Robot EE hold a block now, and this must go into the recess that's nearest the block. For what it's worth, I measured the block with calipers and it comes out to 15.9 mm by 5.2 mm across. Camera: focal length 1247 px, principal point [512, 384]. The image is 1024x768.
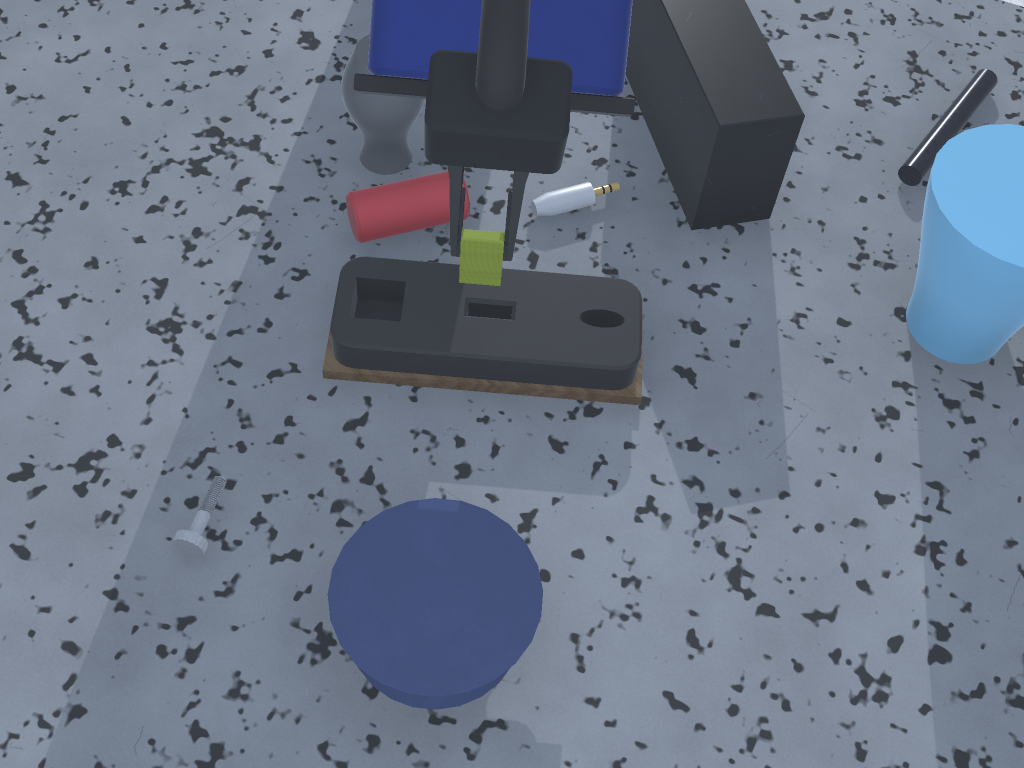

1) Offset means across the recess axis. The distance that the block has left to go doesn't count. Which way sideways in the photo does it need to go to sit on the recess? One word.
right
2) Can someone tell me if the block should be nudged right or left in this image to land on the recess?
It should be nudged right.
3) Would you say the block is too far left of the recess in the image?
Yes
